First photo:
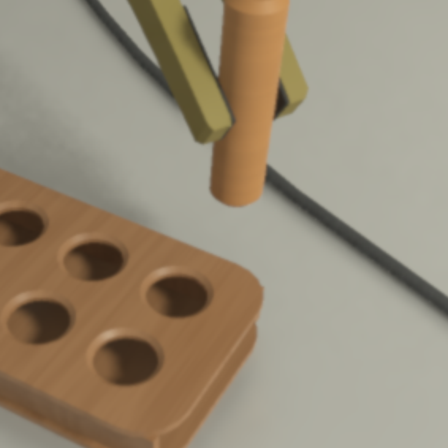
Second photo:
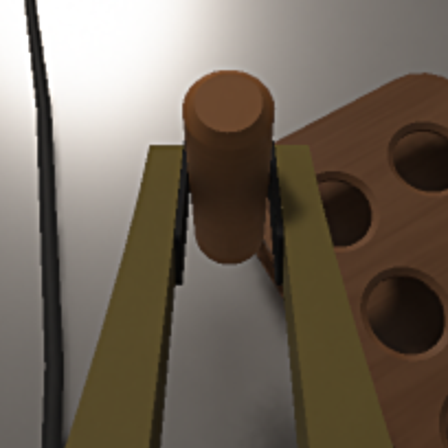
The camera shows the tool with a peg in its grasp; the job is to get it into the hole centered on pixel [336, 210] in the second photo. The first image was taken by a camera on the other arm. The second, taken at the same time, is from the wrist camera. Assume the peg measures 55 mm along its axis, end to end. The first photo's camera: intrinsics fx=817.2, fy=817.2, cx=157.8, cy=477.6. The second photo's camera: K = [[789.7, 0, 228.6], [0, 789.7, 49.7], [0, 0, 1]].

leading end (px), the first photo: [235, 194]
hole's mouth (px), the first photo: [176, 291]
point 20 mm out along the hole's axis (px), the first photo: [179, 234]
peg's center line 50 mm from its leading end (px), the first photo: [255, 9]
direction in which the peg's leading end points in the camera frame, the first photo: [-0.01, 0.54, 0.84]
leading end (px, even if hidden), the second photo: [229, 234]
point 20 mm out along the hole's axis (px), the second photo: [346, 172]
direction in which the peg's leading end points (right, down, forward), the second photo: [0.00, 0.57, 0.82]
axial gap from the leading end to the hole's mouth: 14.6 mm
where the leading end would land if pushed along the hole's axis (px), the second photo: [229, 258]
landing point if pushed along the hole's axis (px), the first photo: [230, 236]
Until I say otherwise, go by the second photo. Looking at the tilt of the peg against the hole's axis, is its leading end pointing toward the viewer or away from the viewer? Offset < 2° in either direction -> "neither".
neither
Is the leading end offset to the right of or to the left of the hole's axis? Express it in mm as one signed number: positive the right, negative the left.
-22.7
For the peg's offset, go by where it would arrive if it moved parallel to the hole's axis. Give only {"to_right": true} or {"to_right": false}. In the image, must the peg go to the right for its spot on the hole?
{"to_right": true}
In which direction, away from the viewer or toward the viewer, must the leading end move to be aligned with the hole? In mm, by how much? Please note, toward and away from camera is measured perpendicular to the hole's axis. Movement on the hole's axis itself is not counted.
away, 15.8 mm
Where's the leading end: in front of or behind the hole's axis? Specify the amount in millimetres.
in front, 15.8 mm
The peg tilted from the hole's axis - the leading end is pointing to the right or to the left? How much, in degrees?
0°
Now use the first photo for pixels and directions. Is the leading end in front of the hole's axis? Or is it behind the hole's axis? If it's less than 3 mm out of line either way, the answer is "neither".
behind
